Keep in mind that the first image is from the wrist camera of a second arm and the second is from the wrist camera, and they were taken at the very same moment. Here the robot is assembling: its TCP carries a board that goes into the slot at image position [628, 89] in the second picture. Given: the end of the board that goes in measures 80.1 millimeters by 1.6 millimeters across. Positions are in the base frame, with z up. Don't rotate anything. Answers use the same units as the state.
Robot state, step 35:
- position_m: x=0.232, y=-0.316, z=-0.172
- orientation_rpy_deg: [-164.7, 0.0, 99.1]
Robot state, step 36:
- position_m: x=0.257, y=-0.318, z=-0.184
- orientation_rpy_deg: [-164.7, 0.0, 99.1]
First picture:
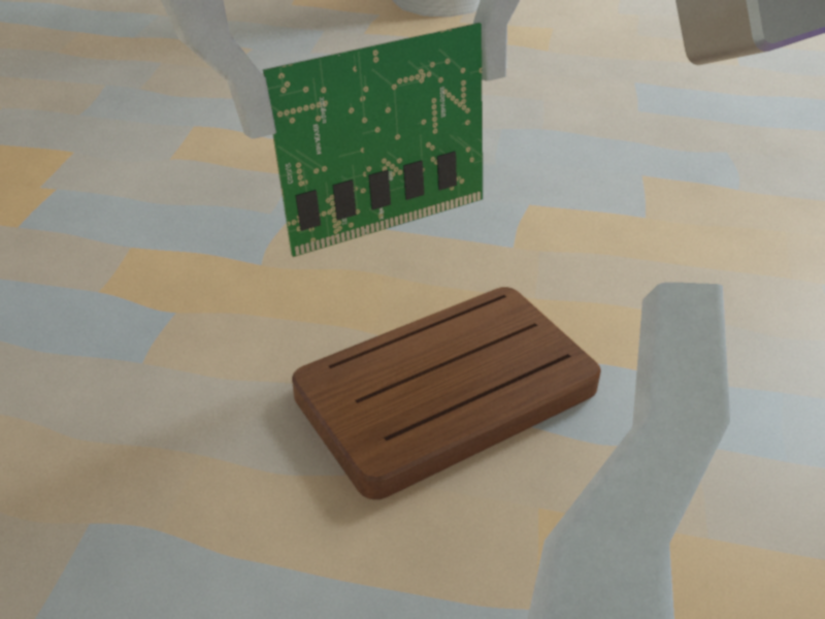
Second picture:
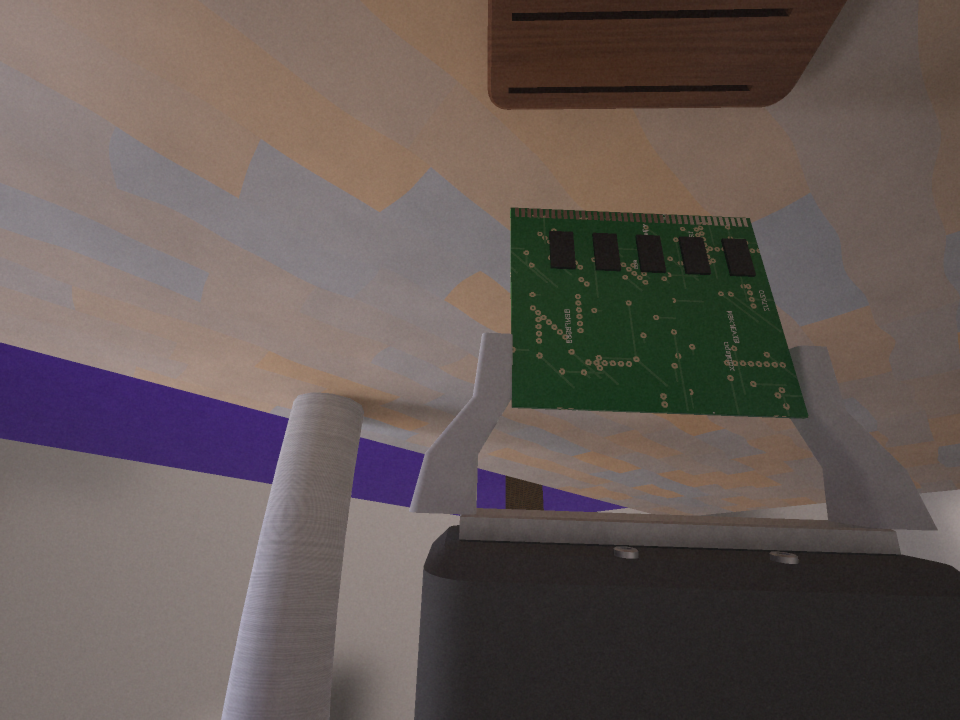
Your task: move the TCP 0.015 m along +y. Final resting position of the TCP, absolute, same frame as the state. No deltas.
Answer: x=0.257, y=-0.303, z=-0.184
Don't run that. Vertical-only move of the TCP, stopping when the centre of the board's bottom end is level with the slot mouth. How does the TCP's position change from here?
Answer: x=0.000, y=0.000, z=-0.036
